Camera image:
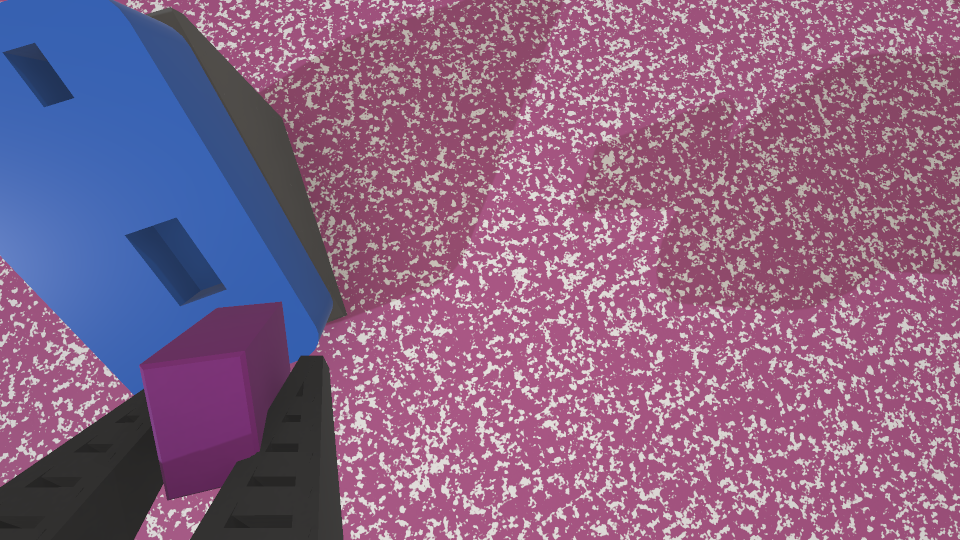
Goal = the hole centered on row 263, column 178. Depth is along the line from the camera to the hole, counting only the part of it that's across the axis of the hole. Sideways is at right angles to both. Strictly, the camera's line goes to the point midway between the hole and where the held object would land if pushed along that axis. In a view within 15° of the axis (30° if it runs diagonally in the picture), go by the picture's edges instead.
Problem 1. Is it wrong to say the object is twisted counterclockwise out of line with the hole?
Yes

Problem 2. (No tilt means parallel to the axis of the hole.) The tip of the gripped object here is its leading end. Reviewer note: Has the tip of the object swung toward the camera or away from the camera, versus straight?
The tip has swung 13° away from the camera.

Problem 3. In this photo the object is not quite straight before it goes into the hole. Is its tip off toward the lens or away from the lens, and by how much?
Away from the lens, 13°

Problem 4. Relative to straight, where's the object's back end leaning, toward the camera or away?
It's leaning toward the camera.

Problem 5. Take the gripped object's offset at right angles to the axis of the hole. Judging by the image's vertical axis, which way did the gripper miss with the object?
Down

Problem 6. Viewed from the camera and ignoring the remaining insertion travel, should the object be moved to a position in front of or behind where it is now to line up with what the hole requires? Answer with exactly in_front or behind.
behind

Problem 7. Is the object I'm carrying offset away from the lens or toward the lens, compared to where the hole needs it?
It's offset toward the lens.

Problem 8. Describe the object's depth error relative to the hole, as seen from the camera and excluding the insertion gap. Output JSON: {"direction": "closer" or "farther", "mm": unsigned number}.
{"direction": "closer", "mm": 12.8}

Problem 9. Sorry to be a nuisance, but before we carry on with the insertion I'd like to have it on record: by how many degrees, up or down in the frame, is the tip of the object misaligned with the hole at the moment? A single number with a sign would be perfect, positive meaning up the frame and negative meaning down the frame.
-3°

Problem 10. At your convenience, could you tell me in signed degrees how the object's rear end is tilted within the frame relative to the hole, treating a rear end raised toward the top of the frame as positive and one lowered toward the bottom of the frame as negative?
+3°
